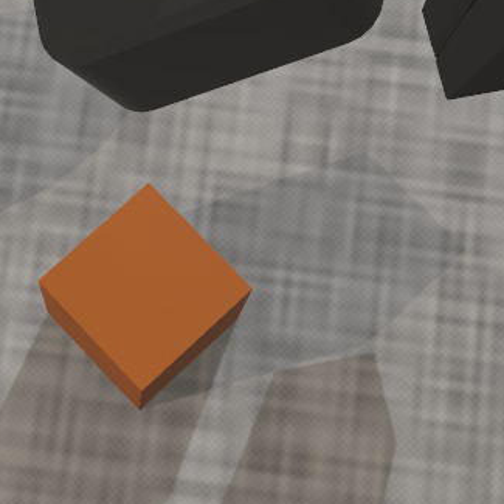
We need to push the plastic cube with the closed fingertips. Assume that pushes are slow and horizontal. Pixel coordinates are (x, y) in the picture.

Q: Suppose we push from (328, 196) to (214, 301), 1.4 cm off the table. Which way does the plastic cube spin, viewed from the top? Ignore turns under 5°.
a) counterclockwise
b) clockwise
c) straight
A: b
